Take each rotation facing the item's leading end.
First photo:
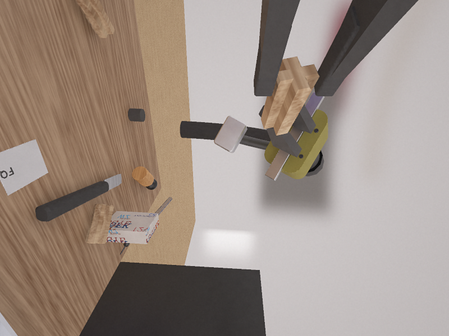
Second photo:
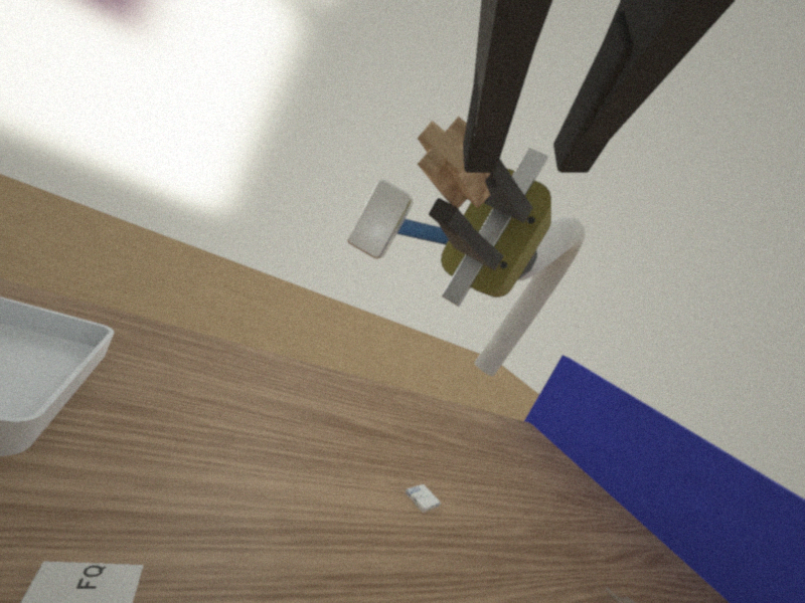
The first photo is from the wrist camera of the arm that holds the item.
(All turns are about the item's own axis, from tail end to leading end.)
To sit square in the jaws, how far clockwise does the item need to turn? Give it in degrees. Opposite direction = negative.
-14
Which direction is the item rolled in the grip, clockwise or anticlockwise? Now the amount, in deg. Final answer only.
Clockwise, 14°
